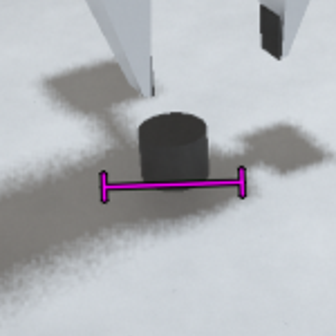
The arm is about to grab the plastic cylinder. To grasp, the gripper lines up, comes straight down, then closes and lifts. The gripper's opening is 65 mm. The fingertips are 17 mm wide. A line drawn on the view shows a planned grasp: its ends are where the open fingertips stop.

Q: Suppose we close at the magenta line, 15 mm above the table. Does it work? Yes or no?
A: No
